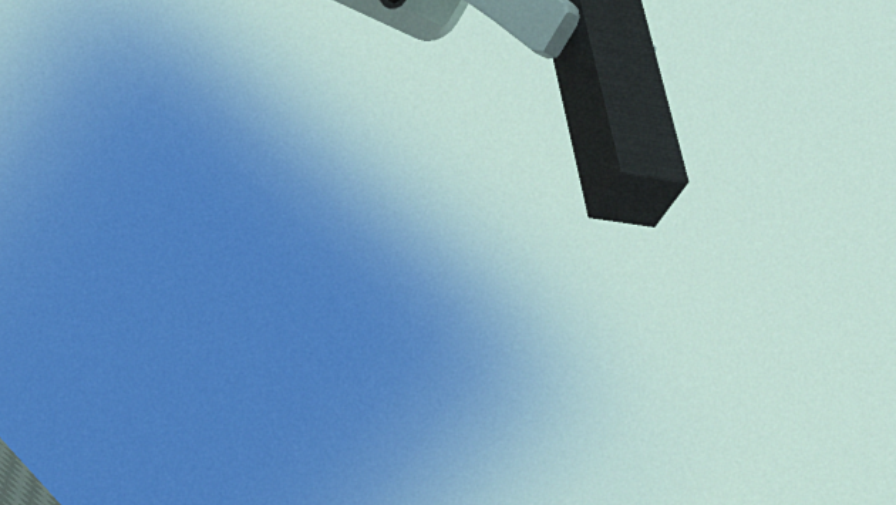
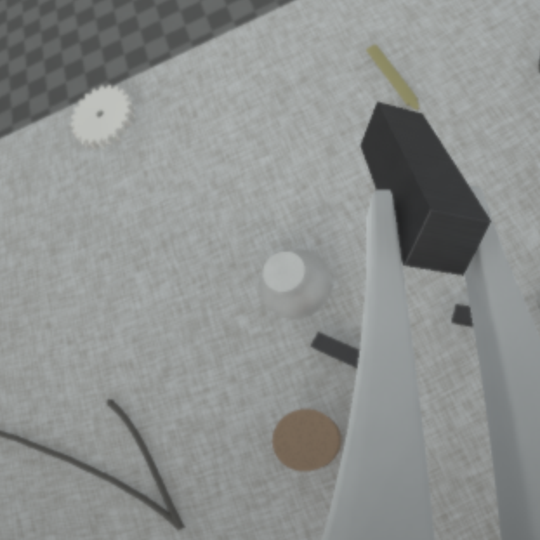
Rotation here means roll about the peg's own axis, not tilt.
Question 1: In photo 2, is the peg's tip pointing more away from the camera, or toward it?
away
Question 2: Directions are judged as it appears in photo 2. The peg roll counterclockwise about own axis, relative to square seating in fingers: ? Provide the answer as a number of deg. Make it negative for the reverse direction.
-17
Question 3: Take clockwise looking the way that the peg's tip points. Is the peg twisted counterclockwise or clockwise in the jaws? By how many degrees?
17 degrees clockwise
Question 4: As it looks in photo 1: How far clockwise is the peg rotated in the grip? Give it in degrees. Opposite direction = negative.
-17
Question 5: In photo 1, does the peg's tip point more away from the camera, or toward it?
toward
